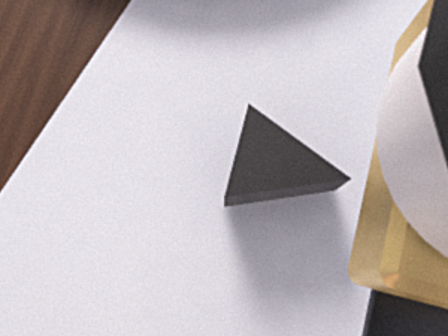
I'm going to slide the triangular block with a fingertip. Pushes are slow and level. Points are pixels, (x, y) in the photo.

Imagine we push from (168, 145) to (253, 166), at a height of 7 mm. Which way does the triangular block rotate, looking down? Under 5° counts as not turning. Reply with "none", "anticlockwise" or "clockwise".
none
